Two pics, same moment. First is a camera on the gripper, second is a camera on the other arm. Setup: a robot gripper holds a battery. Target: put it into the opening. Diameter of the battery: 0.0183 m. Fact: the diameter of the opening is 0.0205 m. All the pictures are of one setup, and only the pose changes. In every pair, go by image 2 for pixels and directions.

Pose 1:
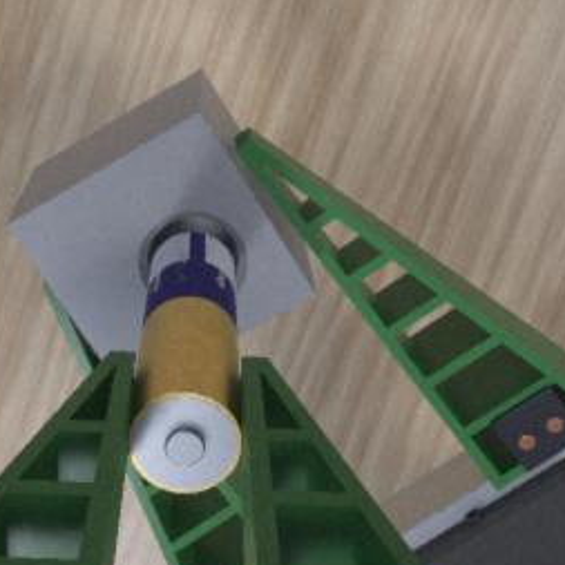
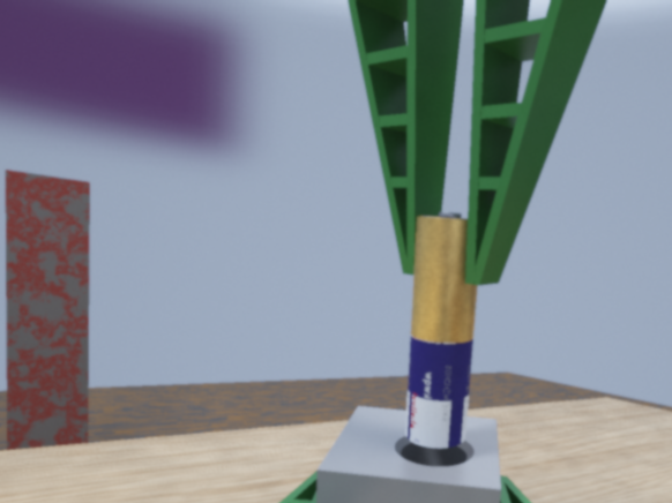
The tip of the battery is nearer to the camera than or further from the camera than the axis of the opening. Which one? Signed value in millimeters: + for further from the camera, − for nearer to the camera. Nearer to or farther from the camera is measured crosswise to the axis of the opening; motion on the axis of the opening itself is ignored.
0.0

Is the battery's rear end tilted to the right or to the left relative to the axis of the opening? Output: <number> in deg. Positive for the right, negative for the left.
0

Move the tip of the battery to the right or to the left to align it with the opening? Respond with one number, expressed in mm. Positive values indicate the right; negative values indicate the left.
0.0

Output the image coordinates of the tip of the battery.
[435, 436]

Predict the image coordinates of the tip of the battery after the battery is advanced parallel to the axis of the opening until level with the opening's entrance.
[434, 448]

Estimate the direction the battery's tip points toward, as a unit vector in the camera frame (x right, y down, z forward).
[-0.05, 0.97, 0.25]

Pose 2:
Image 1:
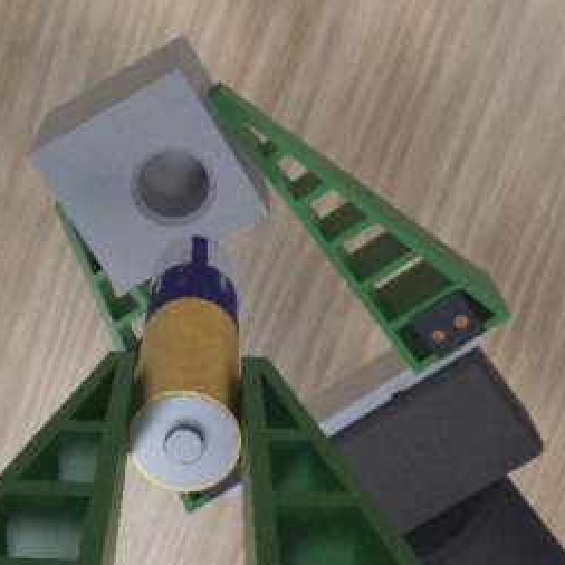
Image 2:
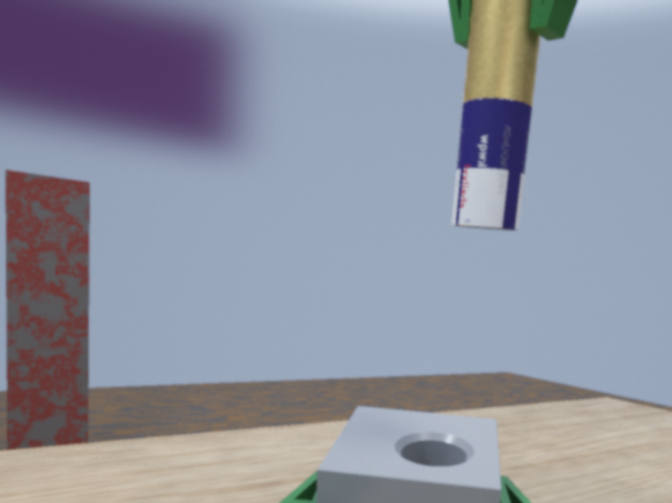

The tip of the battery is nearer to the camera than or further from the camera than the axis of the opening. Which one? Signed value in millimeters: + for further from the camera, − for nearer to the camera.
1.3

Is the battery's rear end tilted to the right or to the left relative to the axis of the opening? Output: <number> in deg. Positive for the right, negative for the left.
1

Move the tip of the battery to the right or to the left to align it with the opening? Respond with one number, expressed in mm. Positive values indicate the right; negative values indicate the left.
-9.7

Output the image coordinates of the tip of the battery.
[484, 228]

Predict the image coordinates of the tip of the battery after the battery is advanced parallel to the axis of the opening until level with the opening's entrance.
[466, 449]

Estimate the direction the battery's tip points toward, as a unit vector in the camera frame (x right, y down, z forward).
[-0.08, 0.98, 0.20]

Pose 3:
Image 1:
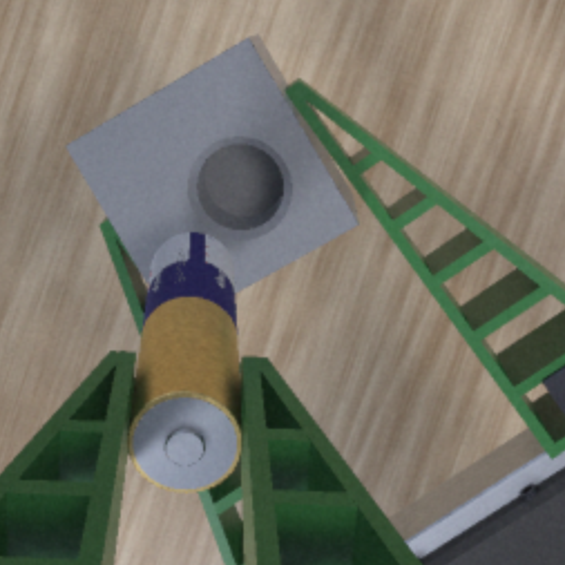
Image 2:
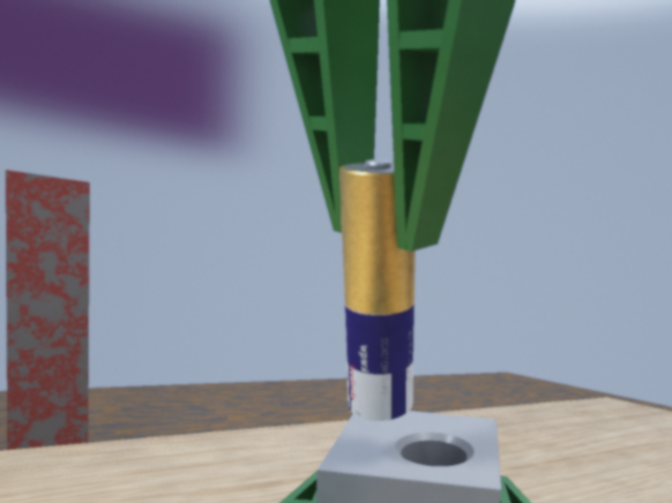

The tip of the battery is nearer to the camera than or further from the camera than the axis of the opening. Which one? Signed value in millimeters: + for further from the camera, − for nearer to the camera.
-6.8

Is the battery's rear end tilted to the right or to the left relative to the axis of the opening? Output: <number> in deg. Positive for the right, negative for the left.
-2

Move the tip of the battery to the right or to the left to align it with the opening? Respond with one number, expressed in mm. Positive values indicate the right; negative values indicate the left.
16.6

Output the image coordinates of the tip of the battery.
[380, 404]

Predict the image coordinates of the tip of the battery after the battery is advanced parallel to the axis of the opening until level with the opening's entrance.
[378, 455]

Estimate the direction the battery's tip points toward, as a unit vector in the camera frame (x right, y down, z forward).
[-0.02, 0.90, 0.44]

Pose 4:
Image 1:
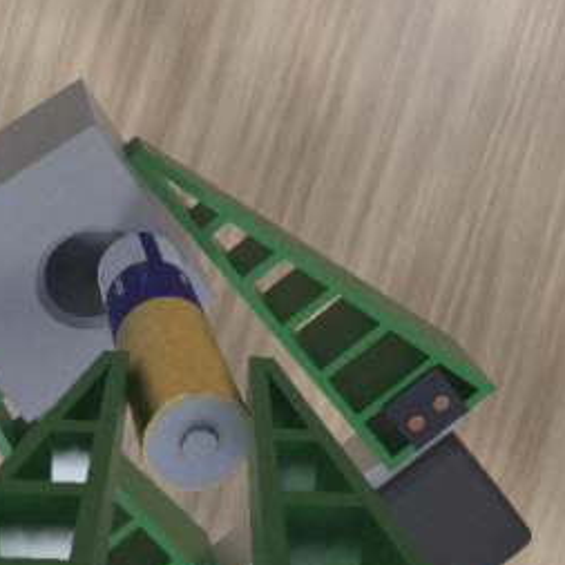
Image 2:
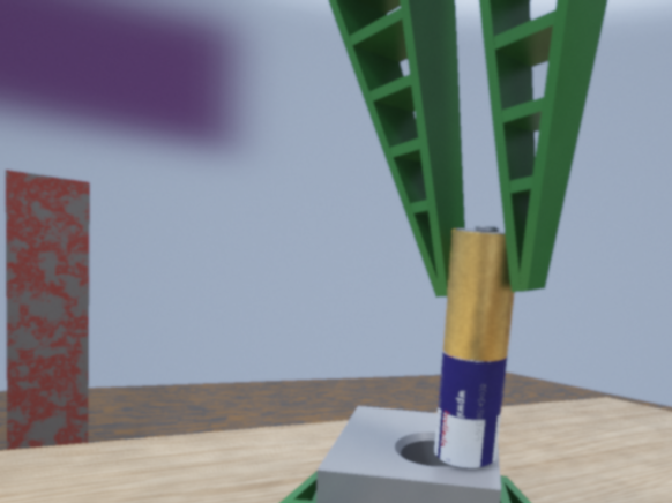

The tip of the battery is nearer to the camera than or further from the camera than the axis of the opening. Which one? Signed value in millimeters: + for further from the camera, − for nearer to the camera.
-4.4

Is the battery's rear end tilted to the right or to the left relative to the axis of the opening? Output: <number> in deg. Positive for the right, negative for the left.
1

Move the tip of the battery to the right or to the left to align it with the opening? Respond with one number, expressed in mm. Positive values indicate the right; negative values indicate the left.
-9.4

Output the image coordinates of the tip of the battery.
[465, 454]

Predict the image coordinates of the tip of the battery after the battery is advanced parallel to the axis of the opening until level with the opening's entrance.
[464, 457]

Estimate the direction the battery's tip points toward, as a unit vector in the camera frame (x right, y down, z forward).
[-0.06, 0.96, 0.26]

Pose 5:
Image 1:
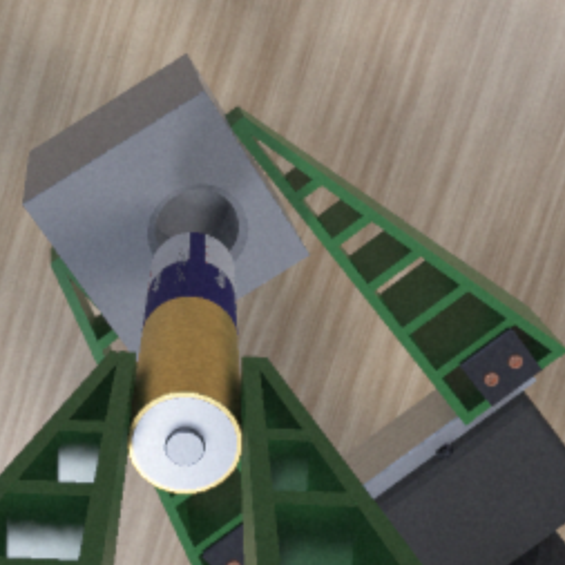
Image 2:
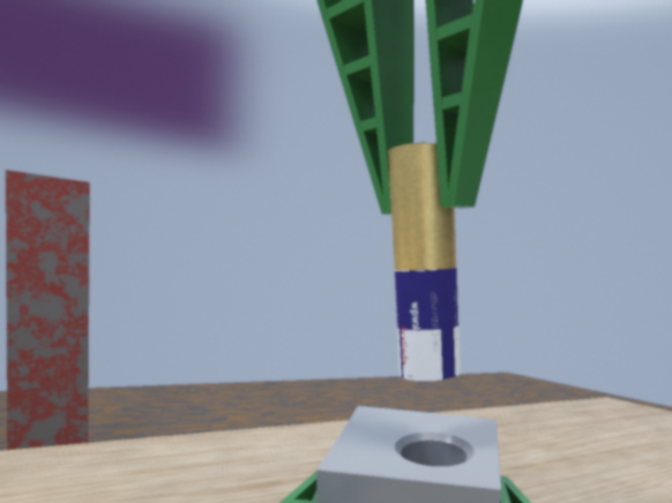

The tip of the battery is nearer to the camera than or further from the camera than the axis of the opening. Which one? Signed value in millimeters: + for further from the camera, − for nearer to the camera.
2.7

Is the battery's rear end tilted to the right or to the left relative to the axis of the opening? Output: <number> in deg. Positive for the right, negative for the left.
-6

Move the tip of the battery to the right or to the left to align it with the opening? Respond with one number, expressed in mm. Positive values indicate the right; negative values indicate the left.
2.8

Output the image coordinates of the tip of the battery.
[429, 374]

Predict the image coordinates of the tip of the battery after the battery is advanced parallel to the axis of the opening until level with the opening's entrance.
[425, 443]

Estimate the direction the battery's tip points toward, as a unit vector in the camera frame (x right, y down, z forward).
[0.04, 0.99, 0.16]

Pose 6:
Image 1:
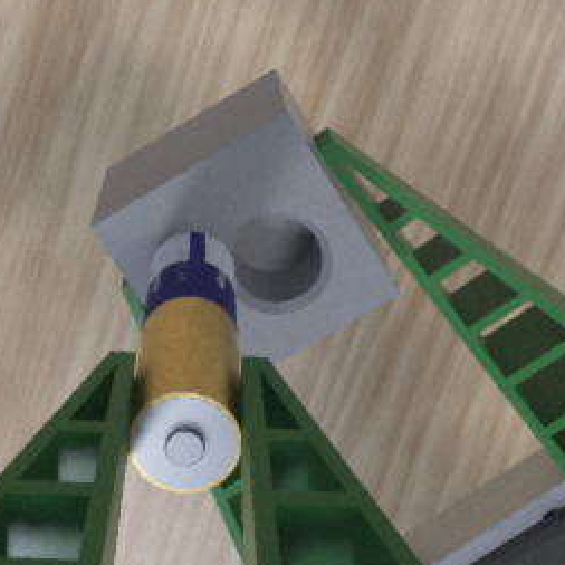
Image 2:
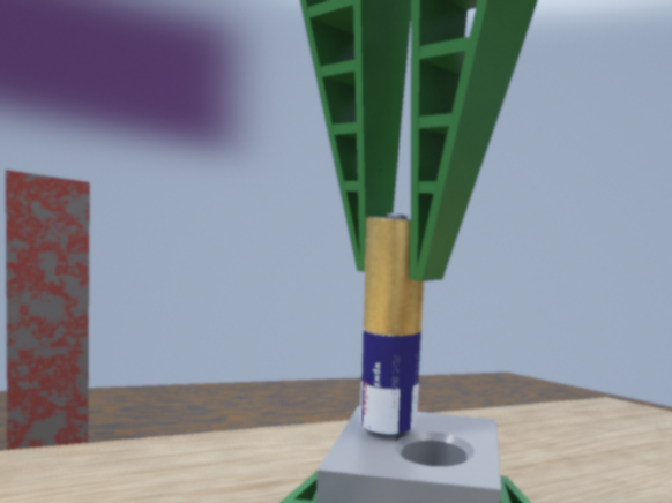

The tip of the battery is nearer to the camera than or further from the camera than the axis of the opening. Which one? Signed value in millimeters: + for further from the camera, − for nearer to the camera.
11.3

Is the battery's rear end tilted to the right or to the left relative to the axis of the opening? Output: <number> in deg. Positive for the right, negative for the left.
0

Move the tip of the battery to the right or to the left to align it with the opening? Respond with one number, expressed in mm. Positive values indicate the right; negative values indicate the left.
15.0

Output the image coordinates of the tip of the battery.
[388, 423]

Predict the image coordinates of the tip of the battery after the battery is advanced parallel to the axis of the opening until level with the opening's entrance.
[388, 430]

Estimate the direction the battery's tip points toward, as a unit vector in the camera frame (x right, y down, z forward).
[-0.05, 0.97, 0.25]
